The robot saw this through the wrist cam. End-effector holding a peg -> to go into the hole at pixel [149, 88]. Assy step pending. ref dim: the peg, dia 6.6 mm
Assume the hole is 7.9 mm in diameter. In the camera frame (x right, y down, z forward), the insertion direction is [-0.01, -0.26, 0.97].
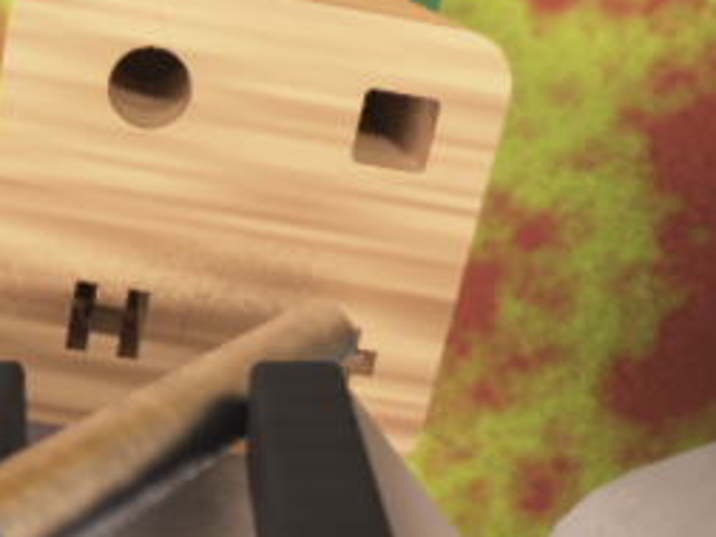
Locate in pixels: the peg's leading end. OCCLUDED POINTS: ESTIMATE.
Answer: [323, 335]
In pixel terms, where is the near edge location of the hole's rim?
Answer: [138, 47]
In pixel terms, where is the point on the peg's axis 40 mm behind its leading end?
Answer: [74, 489]
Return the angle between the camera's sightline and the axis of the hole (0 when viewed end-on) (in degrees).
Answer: 10°
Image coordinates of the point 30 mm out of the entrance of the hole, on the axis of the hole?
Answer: [153, 168]
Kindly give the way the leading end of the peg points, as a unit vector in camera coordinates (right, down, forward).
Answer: [0.48, -0.10, 0.87]
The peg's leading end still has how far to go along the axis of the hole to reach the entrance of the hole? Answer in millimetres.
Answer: Unclear when looking along the axis: about 7 to 18 mm. A side view would help.
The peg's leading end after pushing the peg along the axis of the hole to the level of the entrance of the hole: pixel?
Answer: [303, 283]
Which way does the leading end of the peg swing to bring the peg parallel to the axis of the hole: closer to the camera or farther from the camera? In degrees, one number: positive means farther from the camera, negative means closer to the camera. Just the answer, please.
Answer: -17
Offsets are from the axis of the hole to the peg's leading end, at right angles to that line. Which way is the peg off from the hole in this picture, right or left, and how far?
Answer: Right, 9.1 mm
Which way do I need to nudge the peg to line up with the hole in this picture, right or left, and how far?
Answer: Left, 9.1 mm
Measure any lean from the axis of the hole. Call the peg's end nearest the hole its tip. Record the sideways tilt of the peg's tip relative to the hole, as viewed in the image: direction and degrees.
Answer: Right, 26°
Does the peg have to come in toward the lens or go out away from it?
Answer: in
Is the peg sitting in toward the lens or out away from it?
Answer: out
